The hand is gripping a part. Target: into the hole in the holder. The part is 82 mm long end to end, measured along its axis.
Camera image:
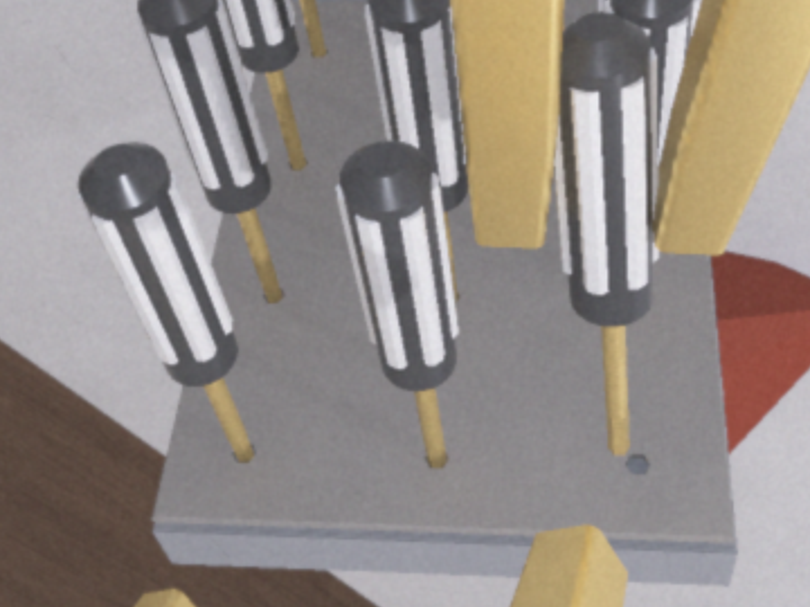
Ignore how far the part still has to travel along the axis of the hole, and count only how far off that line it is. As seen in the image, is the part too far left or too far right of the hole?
Too far left

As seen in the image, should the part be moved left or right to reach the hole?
Right

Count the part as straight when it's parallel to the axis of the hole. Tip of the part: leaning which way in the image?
Right

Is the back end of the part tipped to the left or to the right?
left

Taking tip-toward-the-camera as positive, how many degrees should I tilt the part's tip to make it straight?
-7.1 degrees

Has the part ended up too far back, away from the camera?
No
